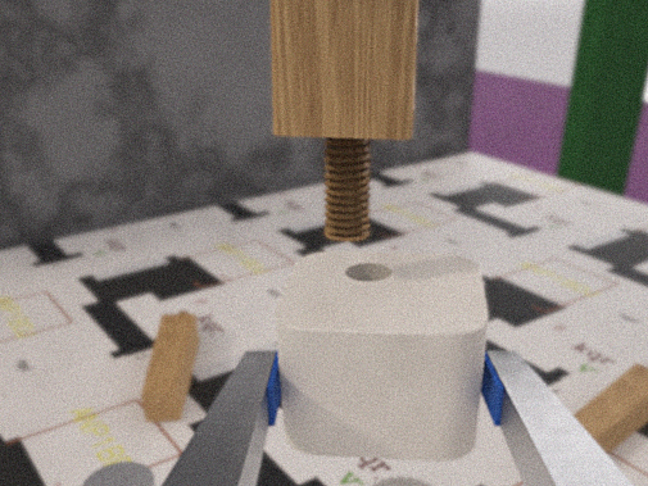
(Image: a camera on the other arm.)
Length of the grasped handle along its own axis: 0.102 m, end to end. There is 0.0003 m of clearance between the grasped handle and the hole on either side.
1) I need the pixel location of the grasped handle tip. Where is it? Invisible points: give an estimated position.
(346, 234)
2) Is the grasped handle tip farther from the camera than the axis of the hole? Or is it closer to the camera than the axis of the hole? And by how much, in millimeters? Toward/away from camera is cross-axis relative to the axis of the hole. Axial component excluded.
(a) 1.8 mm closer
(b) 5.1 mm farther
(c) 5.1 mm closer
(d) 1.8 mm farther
c
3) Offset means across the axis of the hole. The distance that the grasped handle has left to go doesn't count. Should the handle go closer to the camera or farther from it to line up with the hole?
Farther
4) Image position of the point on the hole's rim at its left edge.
(345, 272)
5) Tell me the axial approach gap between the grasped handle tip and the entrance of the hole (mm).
9.2 mm
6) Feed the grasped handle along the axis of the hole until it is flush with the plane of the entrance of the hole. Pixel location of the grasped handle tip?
(347, 283)
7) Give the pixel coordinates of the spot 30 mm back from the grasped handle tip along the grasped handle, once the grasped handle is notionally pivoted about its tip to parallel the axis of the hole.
(343, 41)
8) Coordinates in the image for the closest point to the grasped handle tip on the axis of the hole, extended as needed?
(368, 224)
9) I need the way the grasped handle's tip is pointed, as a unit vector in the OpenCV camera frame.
[-0.01, 0.86, 0.51]
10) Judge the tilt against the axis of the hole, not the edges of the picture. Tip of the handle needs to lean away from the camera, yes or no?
Yes
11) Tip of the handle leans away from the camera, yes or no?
No
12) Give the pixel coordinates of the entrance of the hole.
(368, 272)
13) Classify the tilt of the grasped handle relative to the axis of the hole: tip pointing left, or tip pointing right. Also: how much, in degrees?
Left, 1 degree
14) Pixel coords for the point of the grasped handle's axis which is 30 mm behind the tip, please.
(348, 41)
